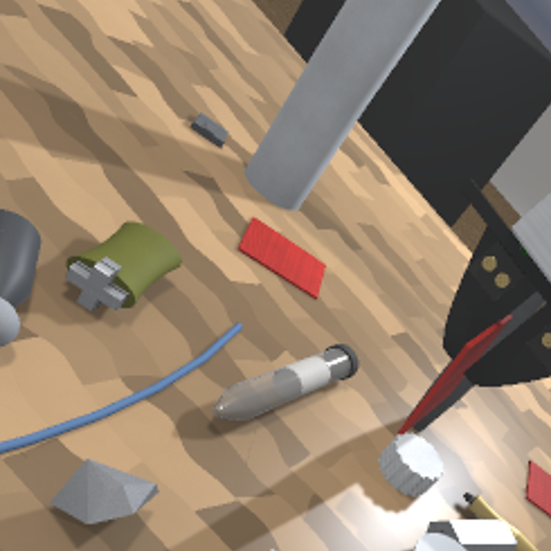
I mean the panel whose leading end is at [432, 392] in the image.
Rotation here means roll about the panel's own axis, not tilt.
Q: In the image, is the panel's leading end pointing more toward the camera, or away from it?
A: toward
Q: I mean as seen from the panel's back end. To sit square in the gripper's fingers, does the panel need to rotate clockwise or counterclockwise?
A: counterclockwise
